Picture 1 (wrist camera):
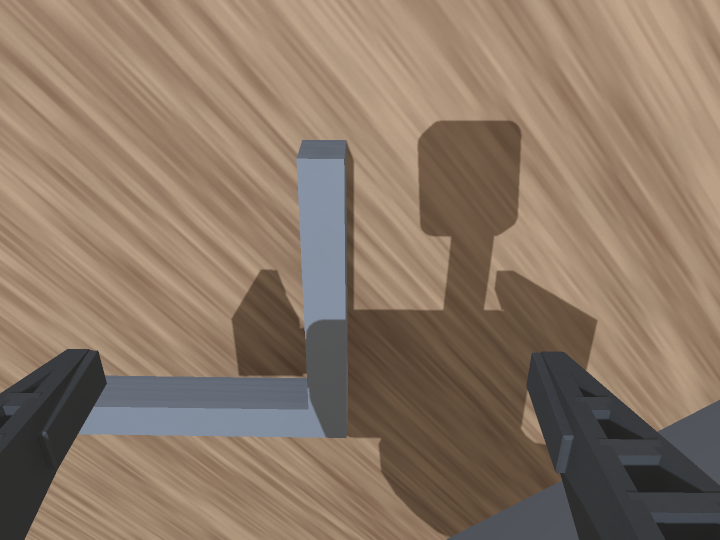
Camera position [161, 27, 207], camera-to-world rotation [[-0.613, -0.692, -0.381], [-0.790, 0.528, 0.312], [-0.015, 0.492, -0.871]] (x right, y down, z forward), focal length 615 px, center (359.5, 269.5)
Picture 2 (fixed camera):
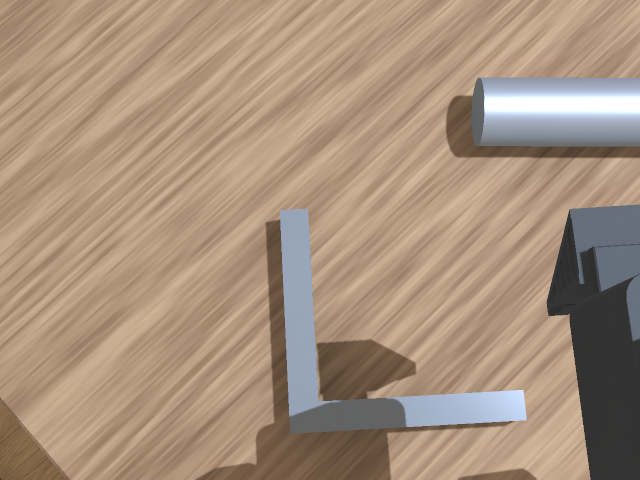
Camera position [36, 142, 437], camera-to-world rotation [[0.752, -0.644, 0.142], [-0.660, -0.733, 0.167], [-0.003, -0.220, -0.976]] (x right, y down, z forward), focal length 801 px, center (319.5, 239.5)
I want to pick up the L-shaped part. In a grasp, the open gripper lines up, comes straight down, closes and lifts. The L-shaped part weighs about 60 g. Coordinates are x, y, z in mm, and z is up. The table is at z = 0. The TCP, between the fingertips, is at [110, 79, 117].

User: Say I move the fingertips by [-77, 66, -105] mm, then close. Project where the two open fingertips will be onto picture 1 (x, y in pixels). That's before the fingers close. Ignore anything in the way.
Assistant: [237, 401] and [426, 402]

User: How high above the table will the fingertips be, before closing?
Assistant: 11 mm

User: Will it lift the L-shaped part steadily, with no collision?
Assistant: No.
